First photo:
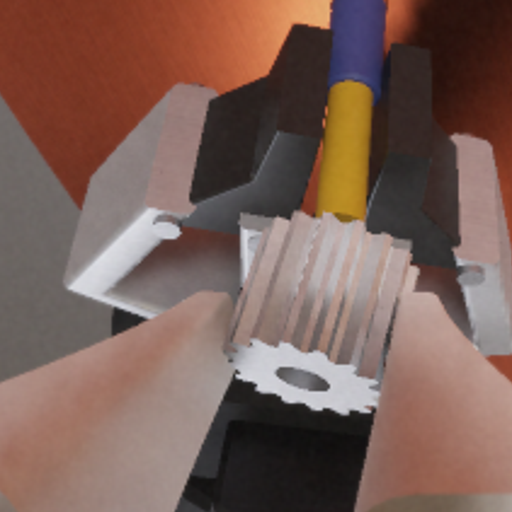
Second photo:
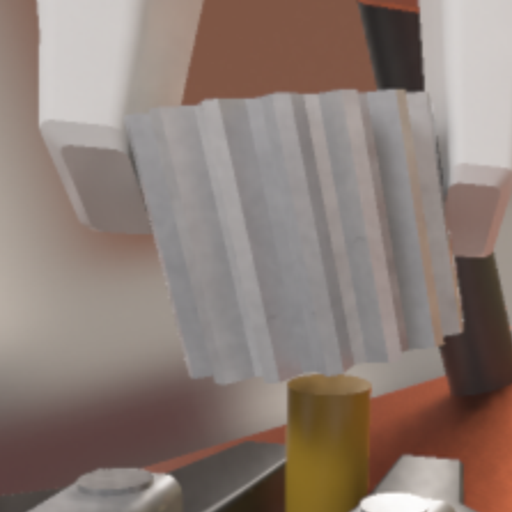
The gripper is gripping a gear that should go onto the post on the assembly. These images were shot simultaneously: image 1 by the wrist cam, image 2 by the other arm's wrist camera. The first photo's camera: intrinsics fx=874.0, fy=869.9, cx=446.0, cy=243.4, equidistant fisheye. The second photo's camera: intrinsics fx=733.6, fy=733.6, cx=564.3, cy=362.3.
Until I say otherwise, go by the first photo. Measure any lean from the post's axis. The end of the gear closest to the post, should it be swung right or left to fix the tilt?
It should be swung left.
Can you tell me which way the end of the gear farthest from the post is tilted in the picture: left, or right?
Left
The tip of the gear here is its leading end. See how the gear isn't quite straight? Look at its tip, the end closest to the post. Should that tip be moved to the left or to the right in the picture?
Left
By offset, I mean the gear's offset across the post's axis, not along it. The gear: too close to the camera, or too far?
Too far
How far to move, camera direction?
1.4 mm toward the camera.
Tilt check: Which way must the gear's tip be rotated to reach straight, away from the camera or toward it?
The tip must be rotated 2° away from the camera.
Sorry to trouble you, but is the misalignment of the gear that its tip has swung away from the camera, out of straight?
No
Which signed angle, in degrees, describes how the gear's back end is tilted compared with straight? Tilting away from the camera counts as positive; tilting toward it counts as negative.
+2°
